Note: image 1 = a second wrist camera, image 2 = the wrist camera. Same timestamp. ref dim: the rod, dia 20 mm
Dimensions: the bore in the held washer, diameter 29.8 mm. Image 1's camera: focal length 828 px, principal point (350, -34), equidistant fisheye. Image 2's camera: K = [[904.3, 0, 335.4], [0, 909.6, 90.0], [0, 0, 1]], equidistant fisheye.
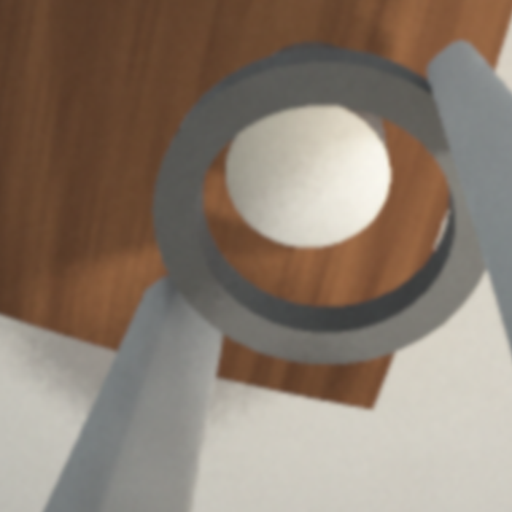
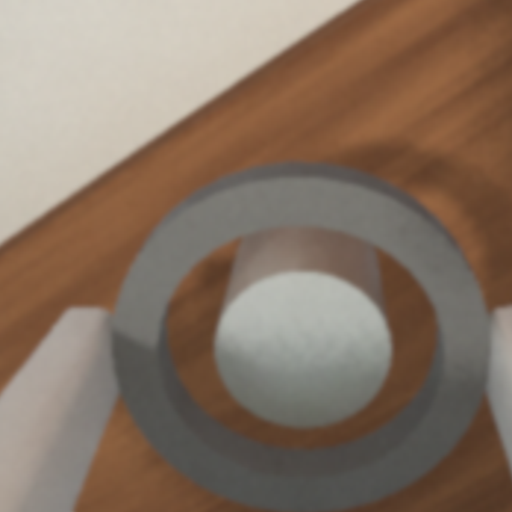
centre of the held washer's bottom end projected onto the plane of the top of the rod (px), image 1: (326, 195)
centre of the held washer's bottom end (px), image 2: (301, 335)
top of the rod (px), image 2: (302, 353)
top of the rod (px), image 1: (307, 176)
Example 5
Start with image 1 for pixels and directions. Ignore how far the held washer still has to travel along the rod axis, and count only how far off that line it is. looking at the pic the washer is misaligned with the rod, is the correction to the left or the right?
to the left
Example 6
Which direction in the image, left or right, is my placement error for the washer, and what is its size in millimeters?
Right, 2.4 mm
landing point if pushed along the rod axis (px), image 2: (302, 326)
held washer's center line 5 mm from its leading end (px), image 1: (325, 223)
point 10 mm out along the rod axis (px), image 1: (304, 214)
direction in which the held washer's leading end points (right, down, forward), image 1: [-0.01, -0.18, 0.98]
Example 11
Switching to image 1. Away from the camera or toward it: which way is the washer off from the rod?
away
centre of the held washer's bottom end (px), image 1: (325, 204)
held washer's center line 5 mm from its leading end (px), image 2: (300, 357)
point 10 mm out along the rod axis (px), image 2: (301, 396)
